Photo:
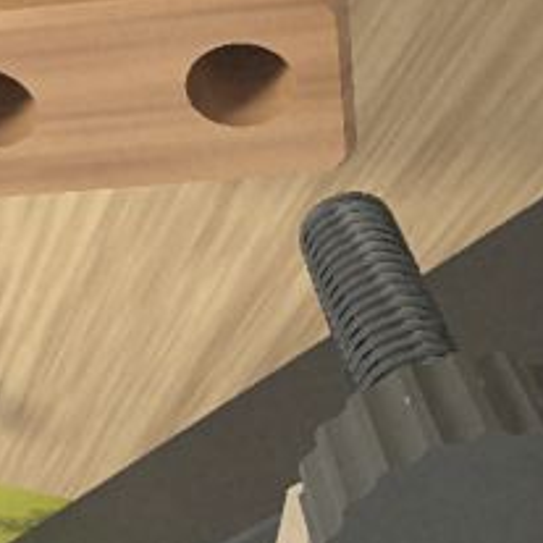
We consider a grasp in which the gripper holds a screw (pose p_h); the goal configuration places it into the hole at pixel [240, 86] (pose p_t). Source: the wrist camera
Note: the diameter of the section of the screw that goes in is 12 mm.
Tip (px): (345, 229)
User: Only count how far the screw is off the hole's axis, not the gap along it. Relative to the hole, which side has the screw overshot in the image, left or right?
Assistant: Right
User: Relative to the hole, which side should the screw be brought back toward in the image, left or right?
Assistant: Left
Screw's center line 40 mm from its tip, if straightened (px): (362, 527)
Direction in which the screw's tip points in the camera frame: [-0.15, -0.62, 0.77]
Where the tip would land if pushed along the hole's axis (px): (341, 156)
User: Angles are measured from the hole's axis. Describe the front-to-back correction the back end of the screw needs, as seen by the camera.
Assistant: Leaning away from the camera
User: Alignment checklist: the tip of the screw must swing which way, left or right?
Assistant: right
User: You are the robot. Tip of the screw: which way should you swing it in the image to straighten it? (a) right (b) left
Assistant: a
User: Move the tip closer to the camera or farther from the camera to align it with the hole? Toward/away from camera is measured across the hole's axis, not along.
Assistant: Closer
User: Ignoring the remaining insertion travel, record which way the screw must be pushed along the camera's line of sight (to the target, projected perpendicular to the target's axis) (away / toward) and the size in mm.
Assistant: Toward, 12.3 mm
